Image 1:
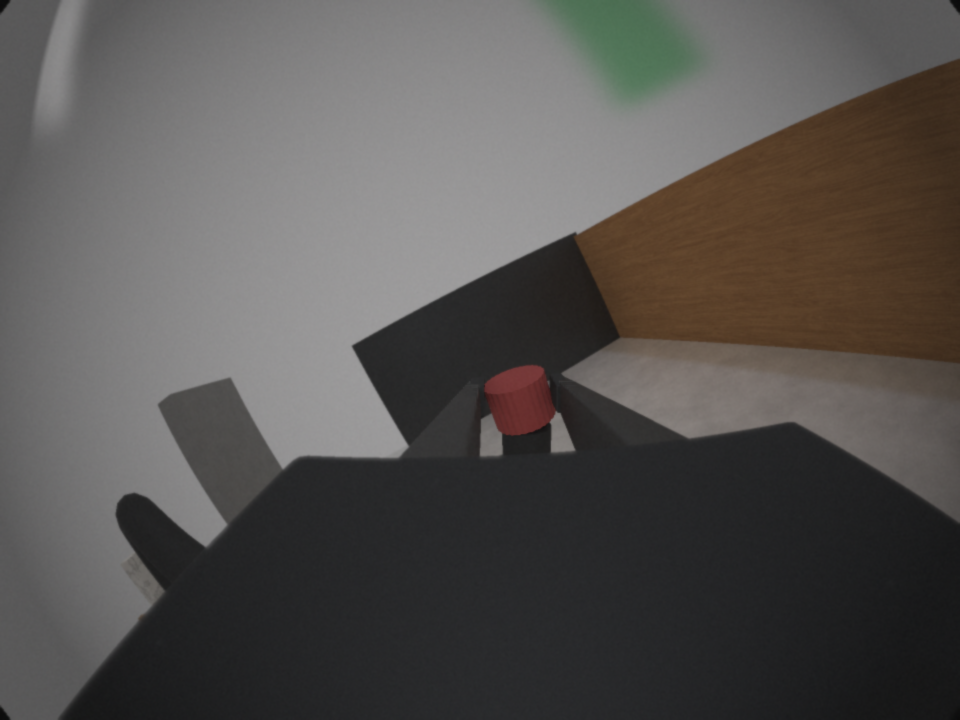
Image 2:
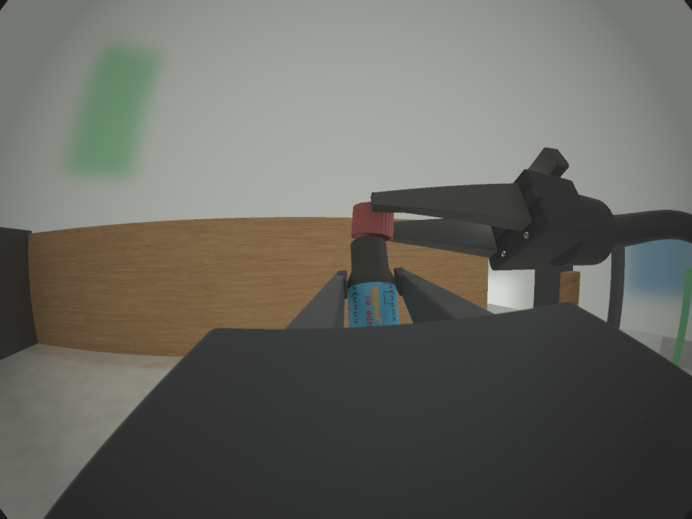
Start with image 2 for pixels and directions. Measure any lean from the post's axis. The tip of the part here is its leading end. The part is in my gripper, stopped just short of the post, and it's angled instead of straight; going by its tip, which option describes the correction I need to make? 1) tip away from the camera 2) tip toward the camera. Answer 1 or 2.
2
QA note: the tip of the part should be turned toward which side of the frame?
Right
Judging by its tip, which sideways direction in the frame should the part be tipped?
Right
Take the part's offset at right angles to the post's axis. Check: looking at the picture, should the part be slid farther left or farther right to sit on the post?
Farther left
